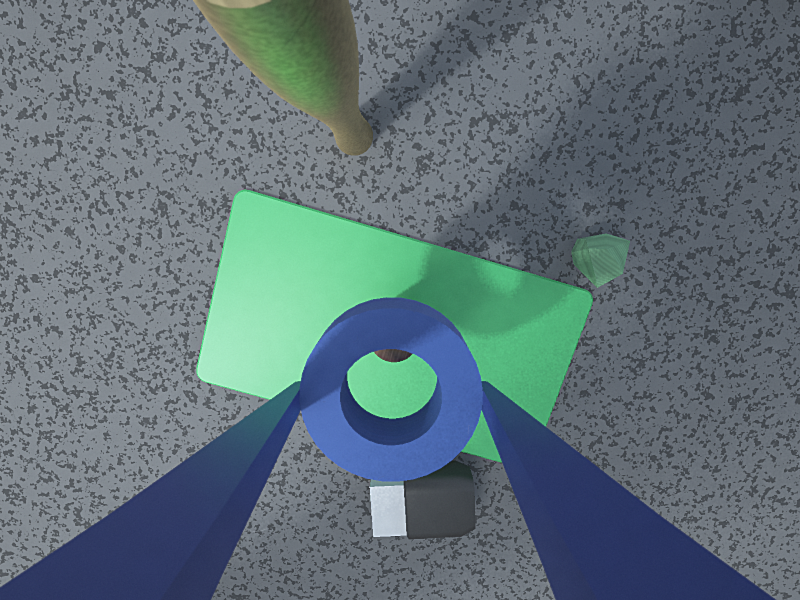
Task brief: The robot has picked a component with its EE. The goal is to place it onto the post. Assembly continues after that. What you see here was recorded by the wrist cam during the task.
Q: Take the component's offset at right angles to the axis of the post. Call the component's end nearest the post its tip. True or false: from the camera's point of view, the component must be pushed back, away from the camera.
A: False

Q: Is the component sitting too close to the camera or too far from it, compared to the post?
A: Too far

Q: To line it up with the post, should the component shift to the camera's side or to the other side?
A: the camera's side
